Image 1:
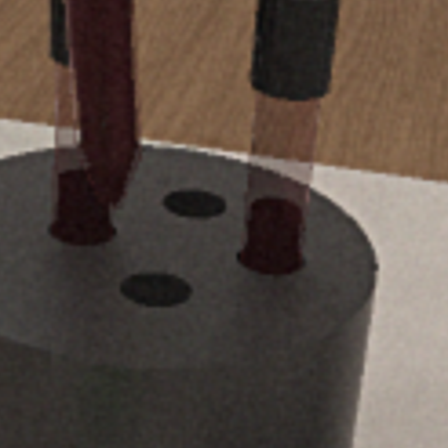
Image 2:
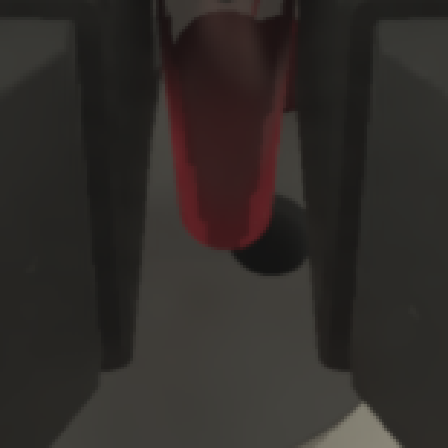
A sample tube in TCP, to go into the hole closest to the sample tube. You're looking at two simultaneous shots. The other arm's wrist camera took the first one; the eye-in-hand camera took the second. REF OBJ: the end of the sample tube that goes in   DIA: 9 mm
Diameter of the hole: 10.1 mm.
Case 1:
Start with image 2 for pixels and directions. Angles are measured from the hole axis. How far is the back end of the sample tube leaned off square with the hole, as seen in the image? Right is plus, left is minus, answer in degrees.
-5°
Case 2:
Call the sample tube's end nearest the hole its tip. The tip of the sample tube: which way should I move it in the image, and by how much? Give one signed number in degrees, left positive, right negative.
5°
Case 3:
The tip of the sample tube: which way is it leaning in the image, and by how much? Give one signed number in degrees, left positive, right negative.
-5°
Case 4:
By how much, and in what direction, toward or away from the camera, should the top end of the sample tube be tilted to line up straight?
5° away from the camera
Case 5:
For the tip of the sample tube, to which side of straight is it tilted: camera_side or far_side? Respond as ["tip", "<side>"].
["tip", "far_side"]
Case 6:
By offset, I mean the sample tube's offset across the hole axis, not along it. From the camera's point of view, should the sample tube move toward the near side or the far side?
Toward the far side.
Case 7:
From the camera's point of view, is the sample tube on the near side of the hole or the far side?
The near side.
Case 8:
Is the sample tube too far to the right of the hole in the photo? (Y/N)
N
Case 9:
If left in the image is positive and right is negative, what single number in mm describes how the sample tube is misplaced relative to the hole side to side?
+5 mm
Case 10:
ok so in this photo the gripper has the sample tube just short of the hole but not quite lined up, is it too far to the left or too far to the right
too far to the left
